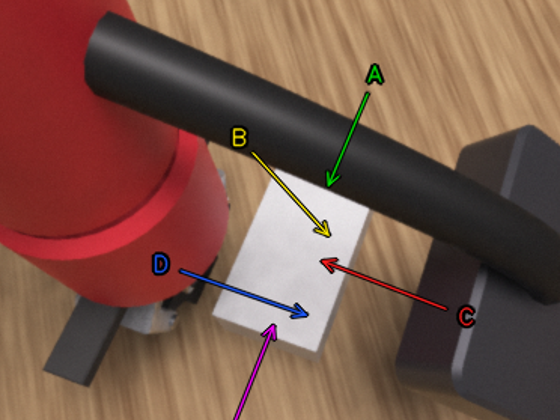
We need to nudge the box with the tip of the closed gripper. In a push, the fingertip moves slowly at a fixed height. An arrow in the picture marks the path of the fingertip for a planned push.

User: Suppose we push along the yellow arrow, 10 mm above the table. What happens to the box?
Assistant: It slides, and turns clockwise by about 25° (seen from above).
